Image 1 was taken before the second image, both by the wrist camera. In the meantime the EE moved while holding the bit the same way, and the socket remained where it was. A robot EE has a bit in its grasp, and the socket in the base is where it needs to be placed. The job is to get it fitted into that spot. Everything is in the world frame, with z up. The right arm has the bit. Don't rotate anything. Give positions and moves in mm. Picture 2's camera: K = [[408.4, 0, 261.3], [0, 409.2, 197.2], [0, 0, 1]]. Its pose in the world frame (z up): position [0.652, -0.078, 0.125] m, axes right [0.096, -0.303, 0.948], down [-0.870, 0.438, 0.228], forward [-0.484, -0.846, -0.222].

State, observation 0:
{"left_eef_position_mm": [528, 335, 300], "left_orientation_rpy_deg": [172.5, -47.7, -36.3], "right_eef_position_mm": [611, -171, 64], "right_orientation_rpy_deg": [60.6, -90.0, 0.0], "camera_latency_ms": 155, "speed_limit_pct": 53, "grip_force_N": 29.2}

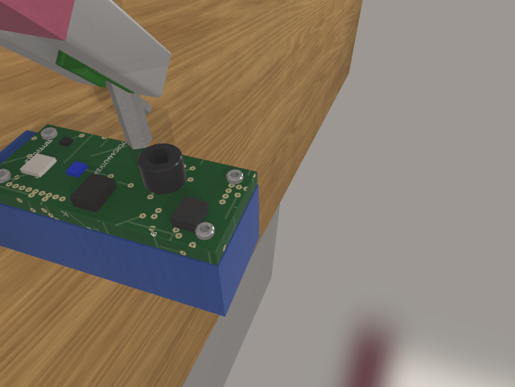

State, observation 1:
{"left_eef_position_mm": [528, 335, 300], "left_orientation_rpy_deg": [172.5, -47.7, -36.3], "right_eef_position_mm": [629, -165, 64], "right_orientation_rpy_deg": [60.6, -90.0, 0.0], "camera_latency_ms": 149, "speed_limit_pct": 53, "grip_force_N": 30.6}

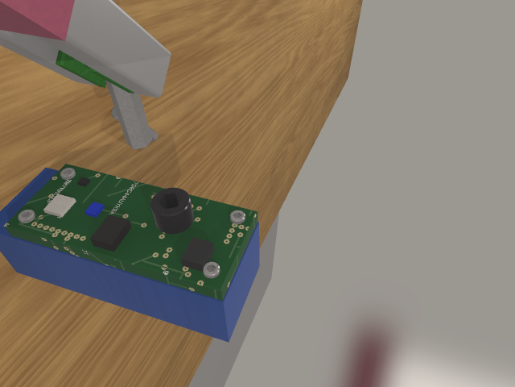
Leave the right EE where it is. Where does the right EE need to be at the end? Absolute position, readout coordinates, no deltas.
[629, -165, 64]
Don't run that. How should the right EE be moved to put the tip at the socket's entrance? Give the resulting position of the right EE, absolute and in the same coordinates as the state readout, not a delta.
[605, -177, 67]
